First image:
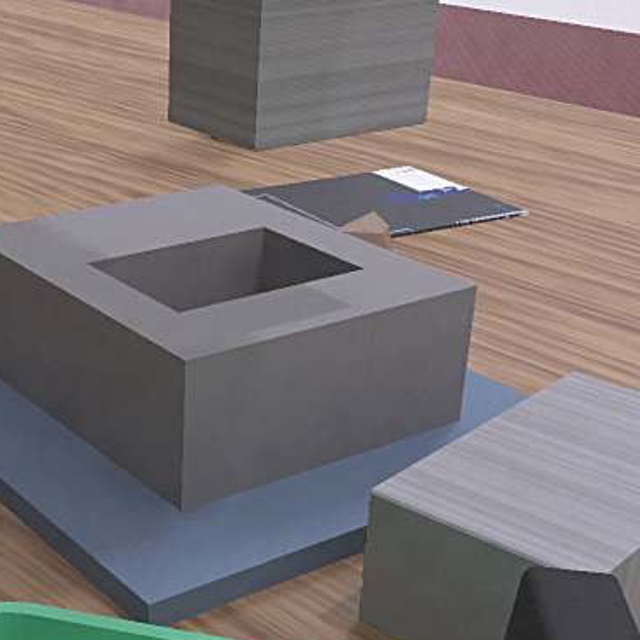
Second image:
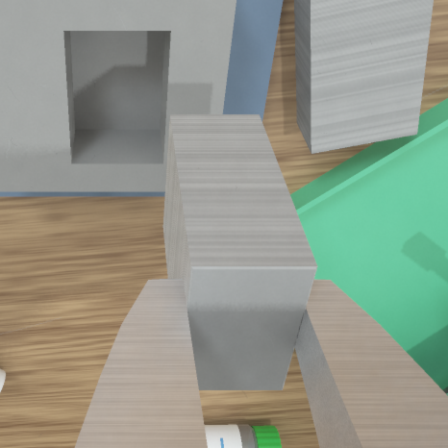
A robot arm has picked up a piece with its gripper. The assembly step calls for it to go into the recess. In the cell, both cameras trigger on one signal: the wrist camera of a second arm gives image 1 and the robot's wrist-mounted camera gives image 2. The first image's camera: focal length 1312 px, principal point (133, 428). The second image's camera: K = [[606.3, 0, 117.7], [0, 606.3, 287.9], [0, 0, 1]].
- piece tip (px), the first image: (296, 123)
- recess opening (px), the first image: (225, 266)
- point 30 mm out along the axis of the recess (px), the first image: (231, 98)
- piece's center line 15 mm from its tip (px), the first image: (303, 22)
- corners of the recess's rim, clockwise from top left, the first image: (86, 263), (264, 226), (365, 268), (178, 312)
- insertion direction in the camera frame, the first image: [-0.01, 0.90, 0.44]
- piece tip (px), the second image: (207, 173)
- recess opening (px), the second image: (117, 102)
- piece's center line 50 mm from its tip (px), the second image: (235, 304)
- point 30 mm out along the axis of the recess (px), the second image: (117, 153)
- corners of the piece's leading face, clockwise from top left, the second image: (169, 113), (259, 113), (240, 225), (163, 225)
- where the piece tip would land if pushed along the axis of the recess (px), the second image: (196, 119)
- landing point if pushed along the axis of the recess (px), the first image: (285, 312)
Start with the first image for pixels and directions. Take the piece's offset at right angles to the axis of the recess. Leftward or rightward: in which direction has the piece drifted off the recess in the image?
Rightward
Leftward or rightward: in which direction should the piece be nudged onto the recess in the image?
Leftward
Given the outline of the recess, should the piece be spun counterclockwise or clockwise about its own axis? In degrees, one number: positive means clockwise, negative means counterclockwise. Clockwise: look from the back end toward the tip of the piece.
0
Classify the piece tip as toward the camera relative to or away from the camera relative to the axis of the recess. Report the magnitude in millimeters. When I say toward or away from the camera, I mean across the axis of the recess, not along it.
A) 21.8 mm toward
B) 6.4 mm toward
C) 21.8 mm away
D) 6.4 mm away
A
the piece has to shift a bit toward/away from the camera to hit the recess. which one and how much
away, 21.8 mm
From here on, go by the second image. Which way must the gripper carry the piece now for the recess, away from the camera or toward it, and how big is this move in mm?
Toward the camera, 8.7 mm.
